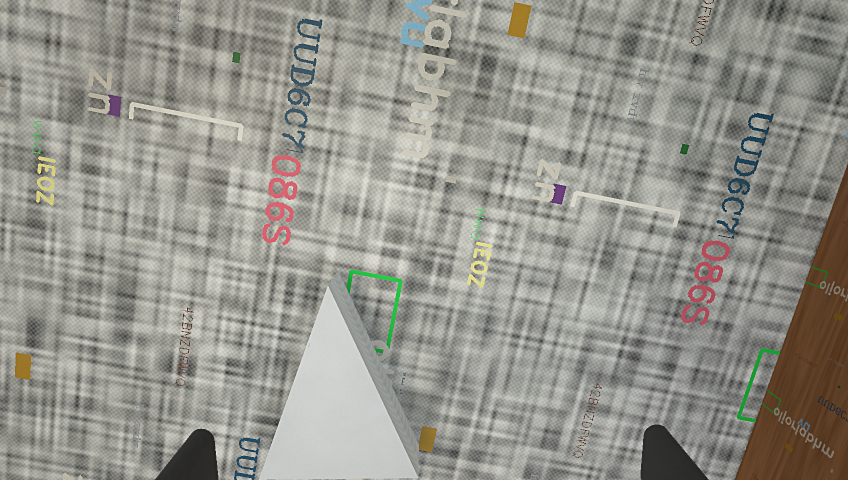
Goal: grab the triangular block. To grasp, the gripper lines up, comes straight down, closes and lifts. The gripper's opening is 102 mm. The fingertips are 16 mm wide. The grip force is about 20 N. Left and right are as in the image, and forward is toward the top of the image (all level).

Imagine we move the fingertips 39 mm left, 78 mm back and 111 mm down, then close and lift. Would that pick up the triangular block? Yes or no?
Yes
